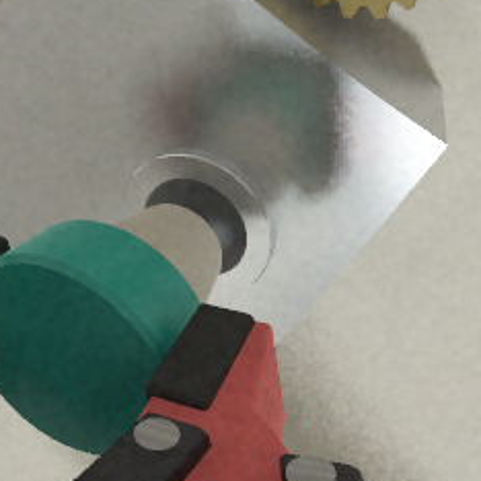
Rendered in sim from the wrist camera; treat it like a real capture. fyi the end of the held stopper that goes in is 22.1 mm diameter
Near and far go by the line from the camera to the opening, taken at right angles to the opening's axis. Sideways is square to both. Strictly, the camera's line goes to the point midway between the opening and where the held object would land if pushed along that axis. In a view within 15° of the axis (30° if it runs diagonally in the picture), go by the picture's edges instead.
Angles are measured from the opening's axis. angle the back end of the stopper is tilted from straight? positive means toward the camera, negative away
+5°

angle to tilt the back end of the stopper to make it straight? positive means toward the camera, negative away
-5°

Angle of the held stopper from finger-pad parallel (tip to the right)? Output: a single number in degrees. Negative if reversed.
-7

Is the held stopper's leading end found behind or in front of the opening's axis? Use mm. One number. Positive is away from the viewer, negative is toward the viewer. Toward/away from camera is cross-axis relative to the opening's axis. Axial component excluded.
-1.4

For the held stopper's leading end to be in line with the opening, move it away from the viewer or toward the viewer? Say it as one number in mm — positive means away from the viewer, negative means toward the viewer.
1.4
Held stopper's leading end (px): (176, 248)
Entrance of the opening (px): (194, 228)
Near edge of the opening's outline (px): (222, 193)
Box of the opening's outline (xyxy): [144, 178, 246, 275]
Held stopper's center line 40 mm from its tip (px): (83, 345)
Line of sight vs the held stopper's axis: 30°
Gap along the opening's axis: 12.0 mm
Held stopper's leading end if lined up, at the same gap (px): (173, 254)
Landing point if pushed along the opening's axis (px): (196, 223)
